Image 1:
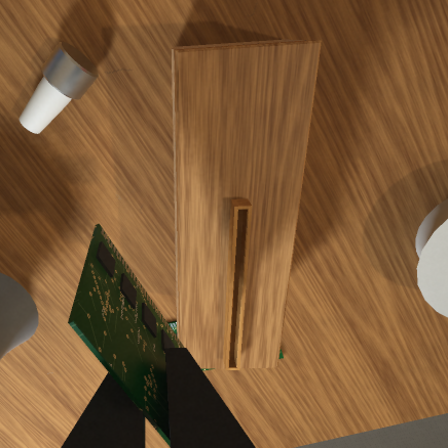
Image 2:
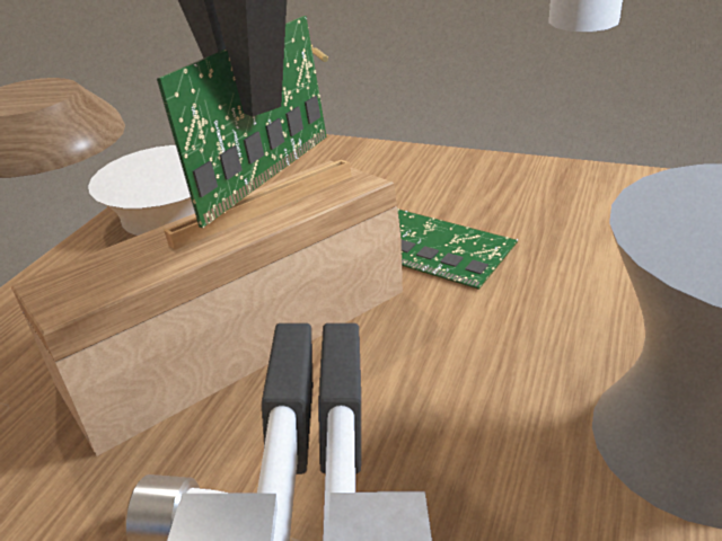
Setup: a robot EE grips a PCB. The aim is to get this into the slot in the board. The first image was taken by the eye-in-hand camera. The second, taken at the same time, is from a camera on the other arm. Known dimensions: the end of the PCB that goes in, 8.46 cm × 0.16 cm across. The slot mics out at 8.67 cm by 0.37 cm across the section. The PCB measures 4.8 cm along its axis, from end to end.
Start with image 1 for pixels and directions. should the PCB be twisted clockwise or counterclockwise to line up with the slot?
clockwise
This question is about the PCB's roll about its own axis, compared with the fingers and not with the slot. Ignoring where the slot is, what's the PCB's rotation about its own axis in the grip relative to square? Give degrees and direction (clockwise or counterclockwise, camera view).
26° counterclockwise
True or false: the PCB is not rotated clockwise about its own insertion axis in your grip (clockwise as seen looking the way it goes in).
True
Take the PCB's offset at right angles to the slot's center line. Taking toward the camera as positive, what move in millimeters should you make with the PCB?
-18 mm
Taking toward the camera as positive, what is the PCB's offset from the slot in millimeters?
18 mm
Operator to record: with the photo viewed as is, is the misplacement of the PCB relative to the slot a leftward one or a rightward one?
Leftward
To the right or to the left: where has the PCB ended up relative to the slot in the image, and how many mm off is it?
To the left, 34 mm
